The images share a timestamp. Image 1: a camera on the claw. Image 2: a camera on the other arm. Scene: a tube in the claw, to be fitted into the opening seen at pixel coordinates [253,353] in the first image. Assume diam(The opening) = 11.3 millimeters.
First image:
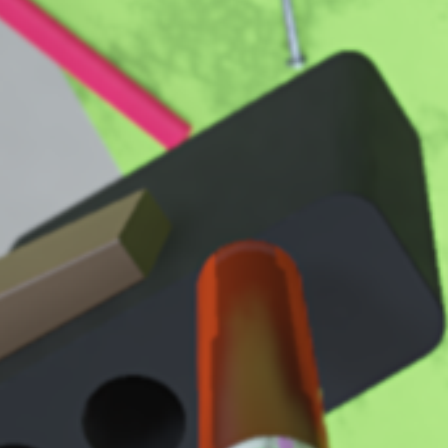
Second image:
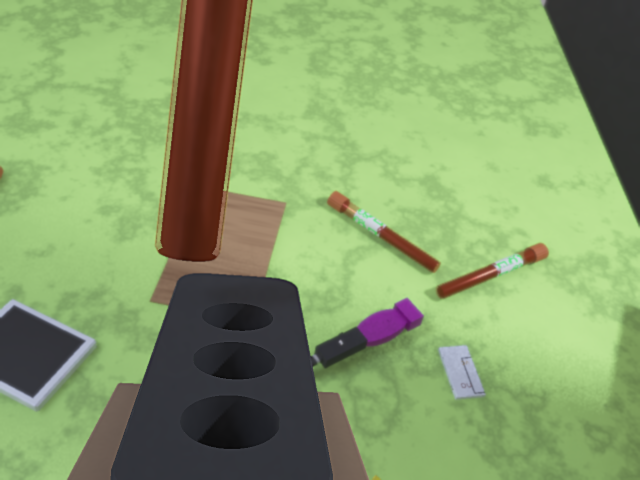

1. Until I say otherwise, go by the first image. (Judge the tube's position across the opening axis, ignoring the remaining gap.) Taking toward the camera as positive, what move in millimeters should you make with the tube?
-11 mm

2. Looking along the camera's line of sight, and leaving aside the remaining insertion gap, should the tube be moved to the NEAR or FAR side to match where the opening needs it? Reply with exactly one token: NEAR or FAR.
FAR

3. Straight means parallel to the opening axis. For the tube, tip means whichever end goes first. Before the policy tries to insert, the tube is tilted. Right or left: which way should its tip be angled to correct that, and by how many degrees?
Right, 5 degrees
